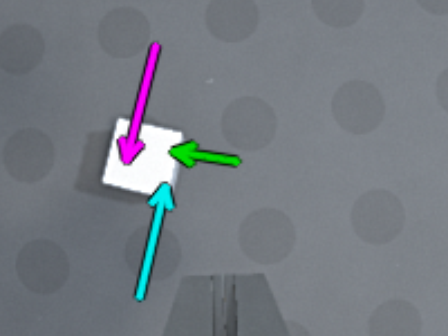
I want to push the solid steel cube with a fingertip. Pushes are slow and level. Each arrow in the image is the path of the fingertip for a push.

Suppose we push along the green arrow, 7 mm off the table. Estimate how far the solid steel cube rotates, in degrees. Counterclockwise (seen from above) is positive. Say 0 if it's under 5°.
9
